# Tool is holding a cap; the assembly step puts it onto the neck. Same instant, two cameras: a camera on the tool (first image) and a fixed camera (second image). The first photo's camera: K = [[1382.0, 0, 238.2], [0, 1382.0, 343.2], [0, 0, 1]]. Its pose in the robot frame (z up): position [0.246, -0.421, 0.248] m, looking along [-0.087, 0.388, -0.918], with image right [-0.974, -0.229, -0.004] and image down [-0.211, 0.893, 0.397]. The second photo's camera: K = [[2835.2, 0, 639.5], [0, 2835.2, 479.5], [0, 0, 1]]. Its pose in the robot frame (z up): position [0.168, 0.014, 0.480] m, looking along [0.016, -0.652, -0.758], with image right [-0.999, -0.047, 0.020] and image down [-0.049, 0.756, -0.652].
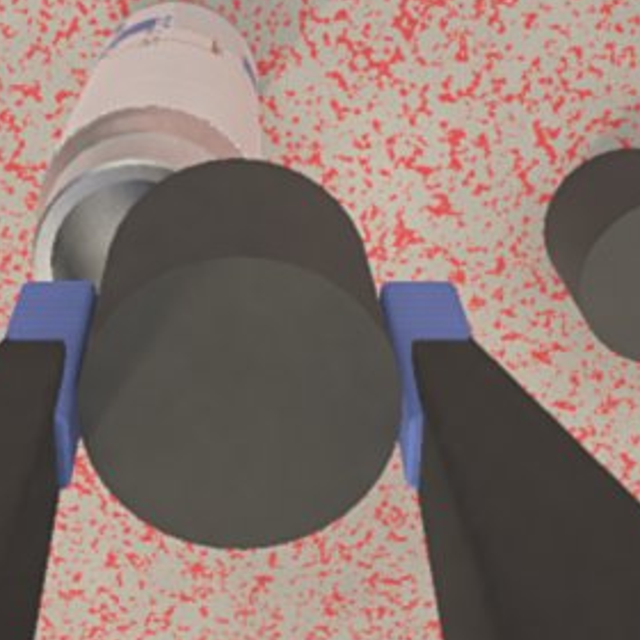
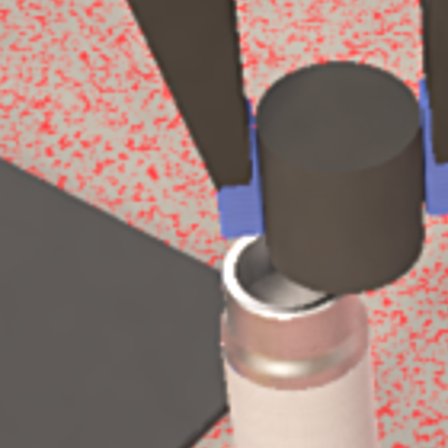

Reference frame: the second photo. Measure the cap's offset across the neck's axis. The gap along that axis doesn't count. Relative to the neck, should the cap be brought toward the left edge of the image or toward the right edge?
It should be brought toward the left edge.
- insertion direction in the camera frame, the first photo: [0.00, -0.40, 0.92]
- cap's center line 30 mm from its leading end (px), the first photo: [239, 404]

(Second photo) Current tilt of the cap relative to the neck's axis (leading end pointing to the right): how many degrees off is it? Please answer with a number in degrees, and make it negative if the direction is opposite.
-1
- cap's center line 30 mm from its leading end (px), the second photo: [338, 120]
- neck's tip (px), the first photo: [140, 266]
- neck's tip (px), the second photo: [288, 267]
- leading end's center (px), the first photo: [237, 286]
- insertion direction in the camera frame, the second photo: [-0.02, 0.65, 0.76]
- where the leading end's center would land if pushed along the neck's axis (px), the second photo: [347, 261]
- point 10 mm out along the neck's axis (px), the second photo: [284, 229]
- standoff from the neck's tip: 0.0058 m
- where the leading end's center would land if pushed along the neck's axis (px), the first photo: [237, 268]
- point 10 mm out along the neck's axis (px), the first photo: [134, 298]
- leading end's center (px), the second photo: [345, 239]
